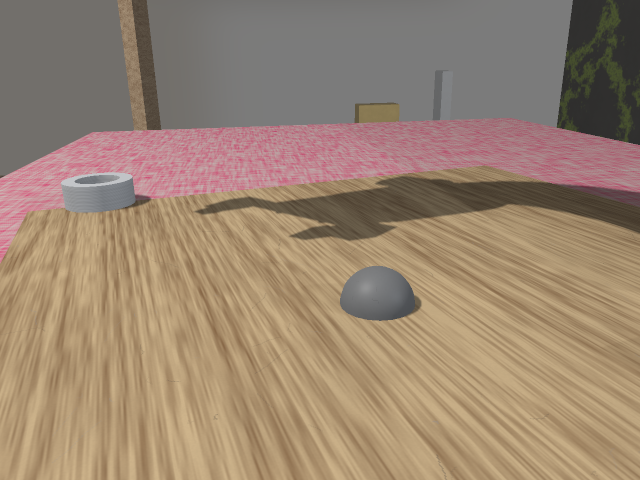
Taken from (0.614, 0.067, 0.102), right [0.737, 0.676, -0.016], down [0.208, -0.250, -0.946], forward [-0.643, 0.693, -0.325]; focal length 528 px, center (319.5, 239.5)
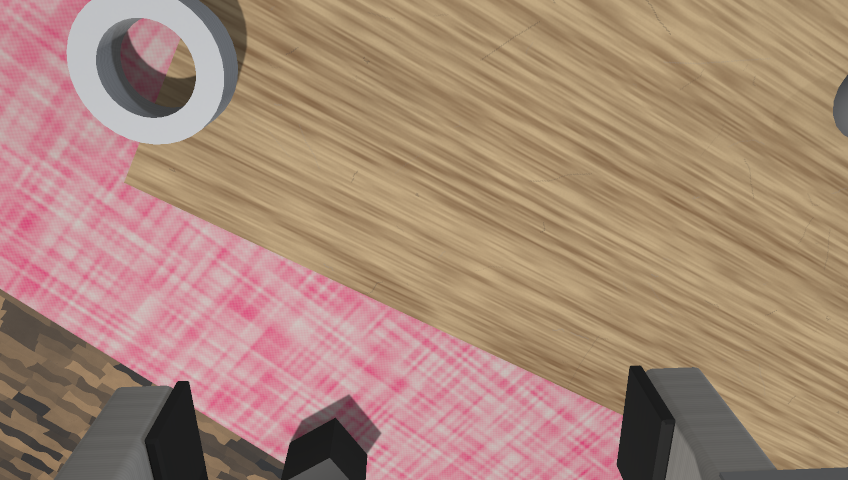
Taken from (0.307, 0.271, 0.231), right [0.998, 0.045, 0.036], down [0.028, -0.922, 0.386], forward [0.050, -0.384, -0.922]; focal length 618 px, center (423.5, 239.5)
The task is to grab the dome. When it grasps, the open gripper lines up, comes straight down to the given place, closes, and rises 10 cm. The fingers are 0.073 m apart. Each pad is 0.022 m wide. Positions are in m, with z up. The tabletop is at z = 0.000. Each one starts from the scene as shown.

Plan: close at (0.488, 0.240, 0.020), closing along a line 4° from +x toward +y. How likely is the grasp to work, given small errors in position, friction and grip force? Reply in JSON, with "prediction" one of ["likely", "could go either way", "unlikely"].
{"prediction": "unlikely"}

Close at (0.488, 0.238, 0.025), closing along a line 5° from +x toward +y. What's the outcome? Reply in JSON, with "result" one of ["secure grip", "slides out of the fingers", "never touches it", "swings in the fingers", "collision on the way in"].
{"result": "never touches it"}
